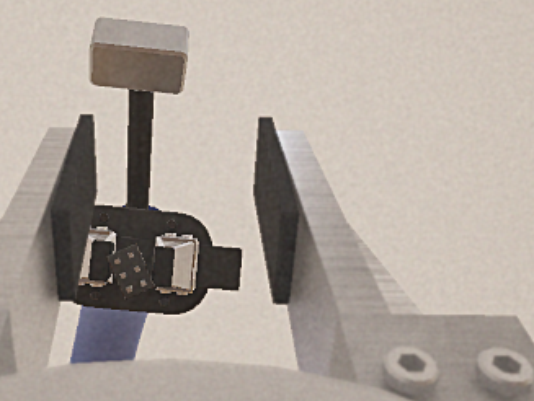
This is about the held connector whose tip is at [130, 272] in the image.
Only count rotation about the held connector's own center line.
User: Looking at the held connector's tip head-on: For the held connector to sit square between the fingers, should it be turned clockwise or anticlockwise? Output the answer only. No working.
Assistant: Clockwise

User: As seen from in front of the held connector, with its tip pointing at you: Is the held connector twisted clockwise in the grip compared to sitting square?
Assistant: No

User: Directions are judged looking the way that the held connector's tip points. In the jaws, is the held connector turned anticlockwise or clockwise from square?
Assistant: Clockwise

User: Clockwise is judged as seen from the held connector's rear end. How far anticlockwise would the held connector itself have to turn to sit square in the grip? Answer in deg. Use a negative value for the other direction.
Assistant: 29
